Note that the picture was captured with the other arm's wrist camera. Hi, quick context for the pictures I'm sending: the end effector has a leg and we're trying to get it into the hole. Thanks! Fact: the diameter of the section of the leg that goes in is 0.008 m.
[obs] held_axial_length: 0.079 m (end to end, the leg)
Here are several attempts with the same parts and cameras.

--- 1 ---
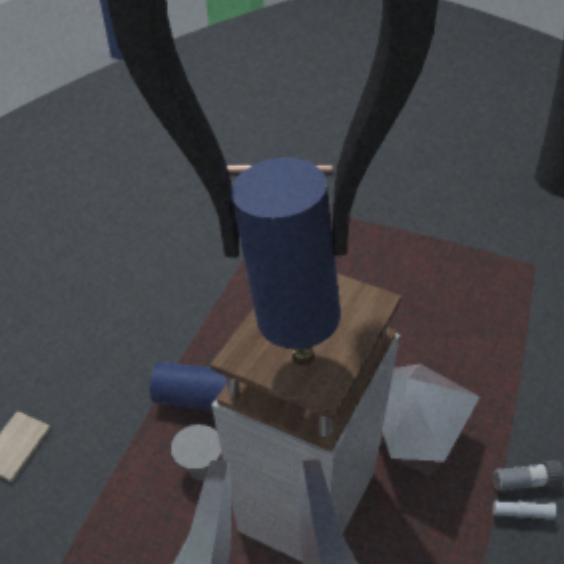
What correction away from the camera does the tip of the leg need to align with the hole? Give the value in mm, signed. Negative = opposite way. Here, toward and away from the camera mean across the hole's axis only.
-1
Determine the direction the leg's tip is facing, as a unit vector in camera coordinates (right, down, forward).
[0.14, 0.49, 0.86]

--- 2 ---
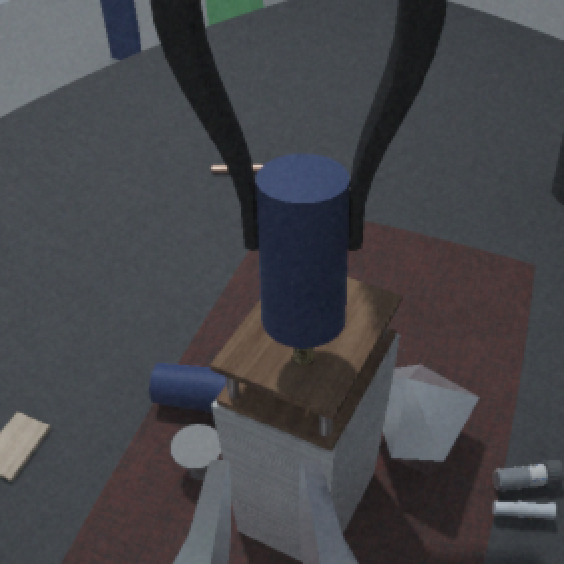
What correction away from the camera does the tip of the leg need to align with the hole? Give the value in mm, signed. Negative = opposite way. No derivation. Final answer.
0
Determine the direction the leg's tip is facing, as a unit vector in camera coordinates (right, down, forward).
[0.05, 0.57, 0.82]
